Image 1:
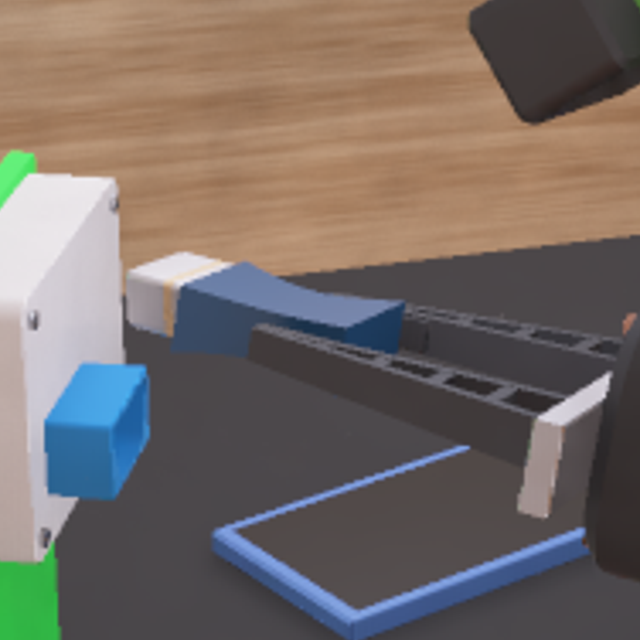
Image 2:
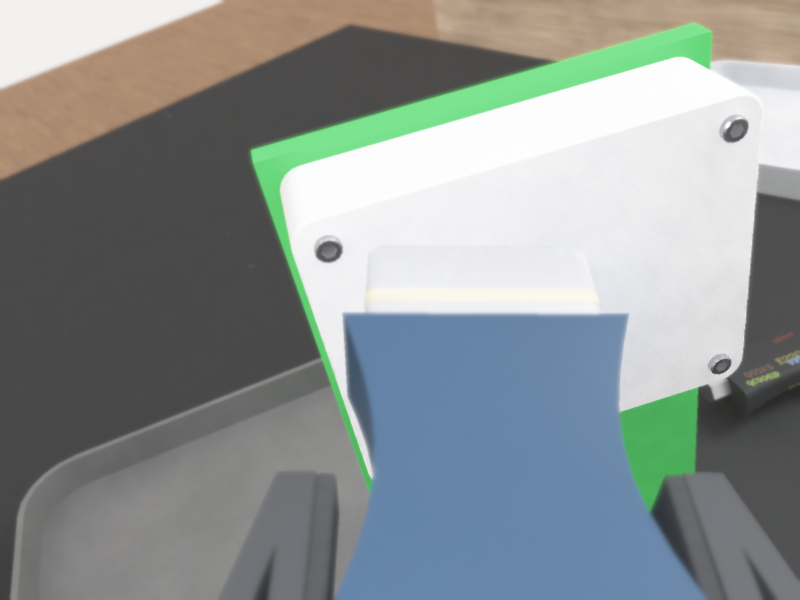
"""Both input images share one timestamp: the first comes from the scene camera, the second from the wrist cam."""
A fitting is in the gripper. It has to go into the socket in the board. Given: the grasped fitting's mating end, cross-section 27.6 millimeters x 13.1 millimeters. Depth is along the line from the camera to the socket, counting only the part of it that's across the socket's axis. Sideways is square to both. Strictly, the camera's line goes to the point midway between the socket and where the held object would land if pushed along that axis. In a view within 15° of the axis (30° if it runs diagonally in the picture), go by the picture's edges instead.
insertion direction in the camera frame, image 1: [-0.97, -0.07, 0.21]
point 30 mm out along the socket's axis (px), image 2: [593, 575]
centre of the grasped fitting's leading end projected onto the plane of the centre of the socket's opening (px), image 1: [119, 287]
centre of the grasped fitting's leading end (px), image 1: [150, 289]

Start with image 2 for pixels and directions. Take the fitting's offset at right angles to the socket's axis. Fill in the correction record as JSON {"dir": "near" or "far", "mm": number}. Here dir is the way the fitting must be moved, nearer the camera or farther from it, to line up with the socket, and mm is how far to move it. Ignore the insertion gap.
{"dir": "far", "mm": 36.2}
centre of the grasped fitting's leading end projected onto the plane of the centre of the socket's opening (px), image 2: [458, 257]
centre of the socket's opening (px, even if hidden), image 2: [518, 425]
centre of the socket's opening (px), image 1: [130, 432]
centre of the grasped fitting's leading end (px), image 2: [472, 282]

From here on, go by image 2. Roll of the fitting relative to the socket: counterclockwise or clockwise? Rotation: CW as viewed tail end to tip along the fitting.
clockwise

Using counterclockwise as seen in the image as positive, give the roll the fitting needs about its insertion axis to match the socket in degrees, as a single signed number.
11
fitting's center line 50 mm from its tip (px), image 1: [367, 346]

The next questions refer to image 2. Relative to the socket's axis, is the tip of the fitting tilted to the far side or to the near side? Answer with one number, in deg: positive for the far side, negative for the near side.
-2

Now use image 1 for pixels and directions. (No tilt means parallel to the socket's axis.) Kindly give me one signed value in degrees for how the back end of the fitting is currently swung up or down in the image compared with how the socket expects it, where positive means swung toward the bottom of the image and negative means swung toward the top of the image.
+10°

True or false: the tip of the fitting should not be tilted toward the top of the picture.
True
